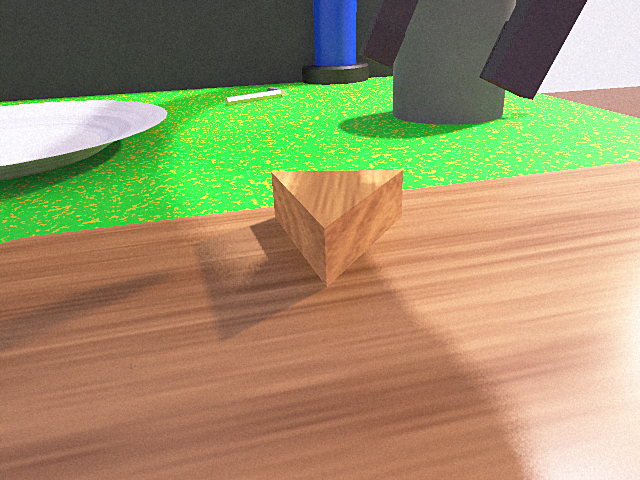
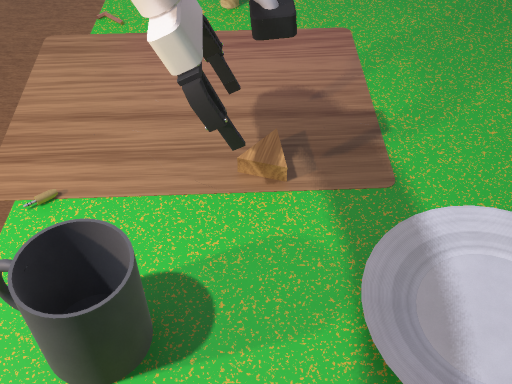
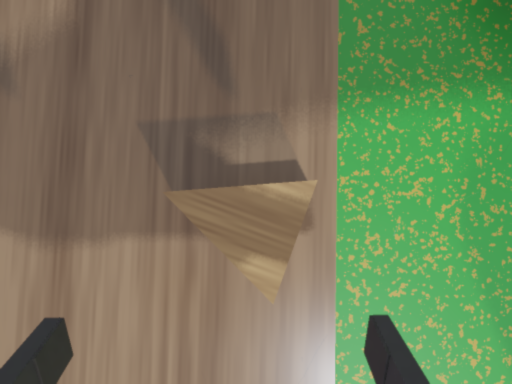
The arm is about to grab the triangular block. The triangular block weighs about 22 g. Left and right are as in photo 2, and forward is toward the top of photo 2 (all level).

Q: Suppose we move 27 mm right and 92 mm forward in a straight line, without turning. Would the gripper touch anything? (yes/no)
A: no
